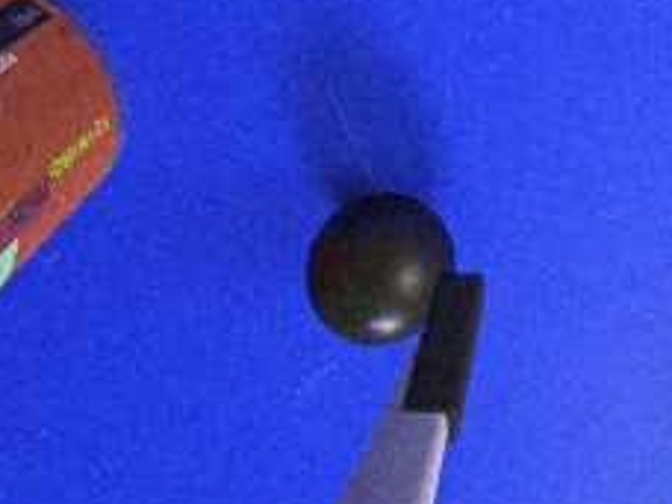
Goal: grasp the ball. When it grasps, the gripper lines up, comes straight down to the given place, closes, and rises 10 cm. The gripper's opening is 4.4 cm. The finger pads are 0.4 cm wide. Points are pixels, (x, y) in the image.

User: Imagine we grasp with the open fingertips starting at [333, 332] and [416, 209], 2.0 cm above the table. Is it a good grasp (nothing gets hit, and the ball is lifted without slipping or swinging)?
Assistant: Yes.
